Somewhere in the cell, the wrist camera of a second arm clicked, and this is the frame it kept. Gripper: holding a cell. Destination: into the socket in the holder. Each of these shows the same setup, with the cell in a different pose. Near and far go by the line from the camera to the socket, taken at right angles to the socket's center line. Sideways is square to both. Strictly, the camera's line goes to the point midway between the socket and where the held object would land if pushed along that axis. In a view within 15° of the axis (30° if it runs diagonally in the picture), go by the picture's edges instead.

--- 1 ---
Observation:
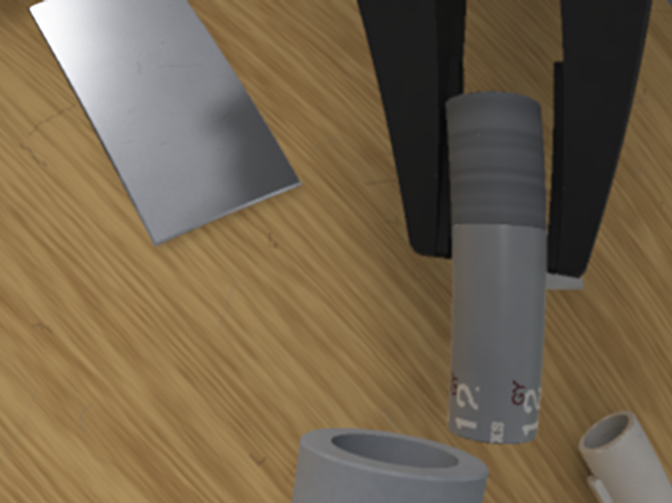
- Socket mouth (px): (395, 449)

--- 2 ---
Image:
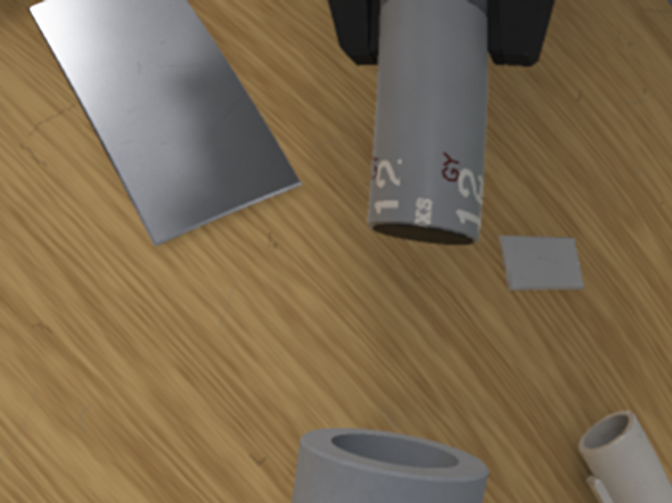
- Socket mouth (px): (395, 449)

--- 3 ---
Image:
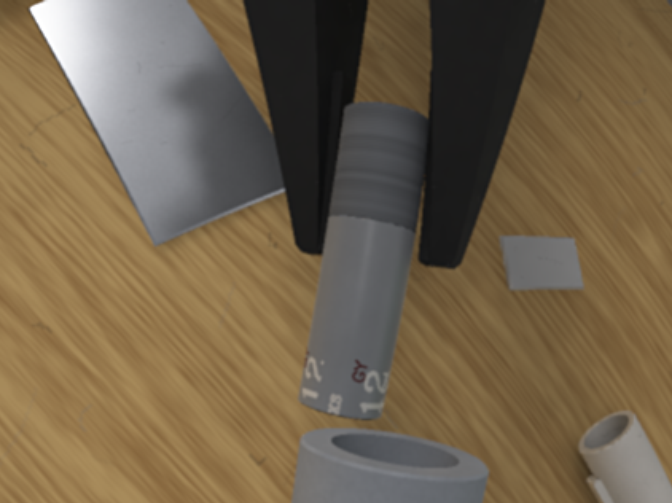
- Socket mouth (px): (395, 449)
